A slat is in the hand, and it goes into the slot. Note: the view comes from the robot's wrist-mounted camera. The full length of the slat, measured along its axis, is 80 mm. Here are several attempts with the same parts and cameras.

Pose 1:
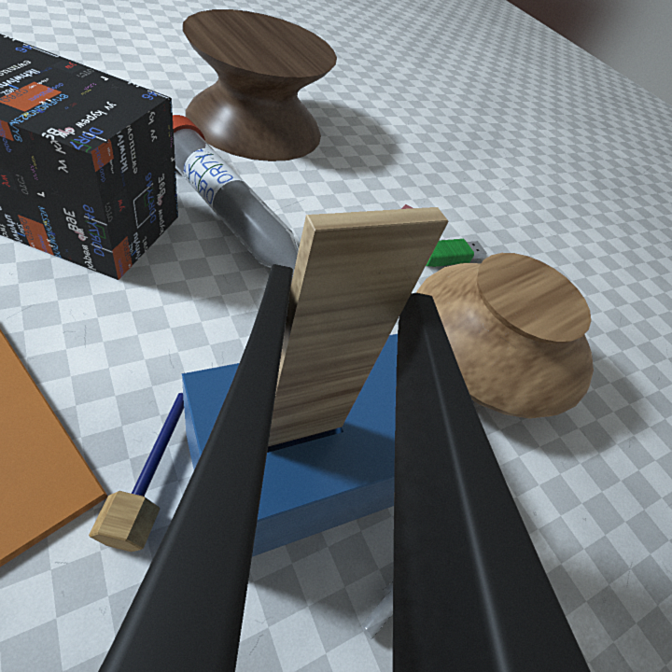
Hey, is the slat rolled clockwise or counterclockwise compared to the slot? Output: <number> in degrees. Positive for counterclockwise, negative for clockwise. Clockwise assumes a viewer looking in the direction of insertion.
0.0
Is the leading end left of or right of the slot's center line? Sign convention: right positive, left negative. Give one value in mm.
0
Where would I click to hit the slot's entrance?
(300, 434)
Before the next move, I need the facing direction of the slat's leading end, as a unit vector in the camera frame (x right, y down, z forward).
[-0.22, 0.61, 0.77]

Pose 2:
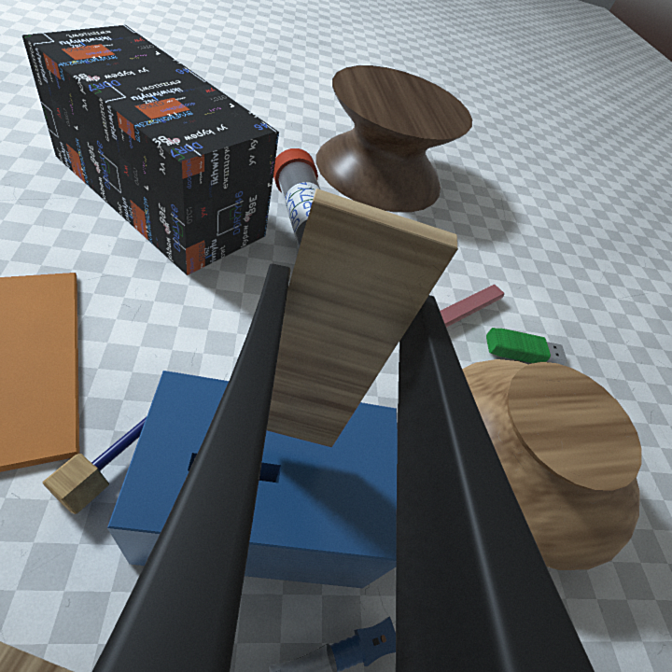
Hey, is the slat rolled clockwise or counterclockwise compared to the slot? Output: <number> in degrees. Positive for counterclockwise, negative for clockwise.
-5.3
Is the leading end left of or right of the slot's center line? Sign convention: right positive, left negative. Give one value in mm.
14
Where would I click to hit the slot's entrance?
(235, 467)
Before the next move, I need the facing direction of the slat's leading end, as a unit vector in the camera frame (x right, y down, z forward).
[-0.26, 0.60, 0.75]

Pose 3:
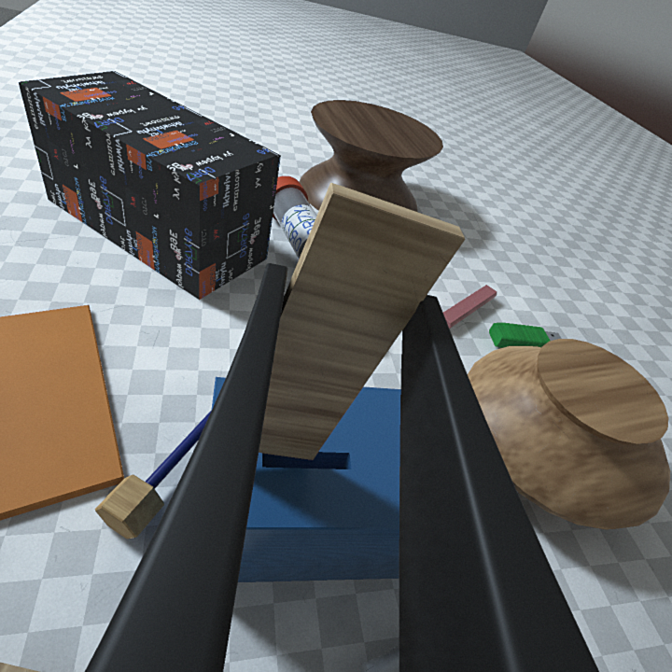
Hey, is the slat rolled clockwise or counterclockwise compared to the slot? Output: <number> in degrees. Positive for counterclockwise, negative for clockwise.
-1.0
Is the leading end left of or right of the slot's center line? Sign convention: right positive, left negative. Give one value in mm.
-11
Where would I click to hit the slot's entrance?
(307, 459)
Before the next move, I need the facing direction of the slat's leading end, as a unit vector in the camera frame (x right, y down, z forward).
[-0.37, 0.67, 0.65]

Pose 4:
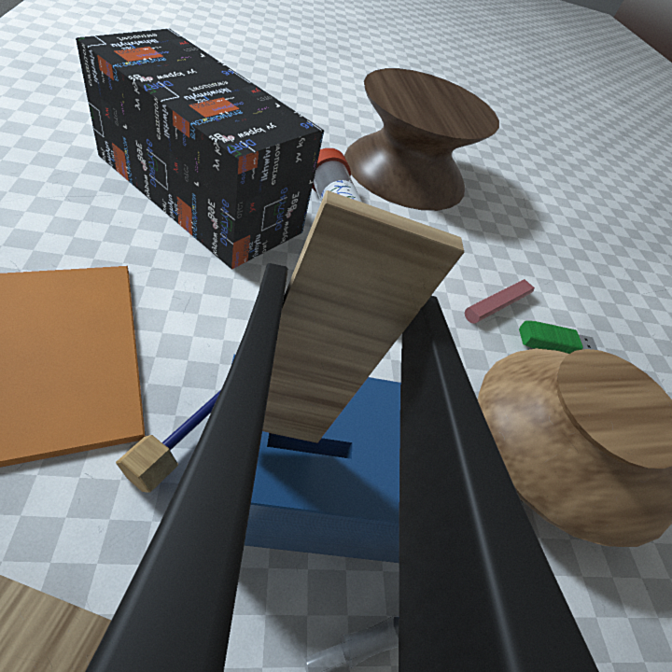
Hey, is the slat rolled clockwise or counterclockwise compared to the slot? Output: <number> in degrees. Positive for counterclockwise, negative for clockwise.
0.0
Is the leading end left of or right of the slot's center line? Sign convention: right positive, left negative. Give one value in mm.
-11
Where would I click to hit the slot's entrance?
(310, 444)
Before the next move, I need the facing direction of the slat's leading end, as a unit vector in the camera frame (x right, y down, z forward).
[-0.34, 0.59, 0.74]
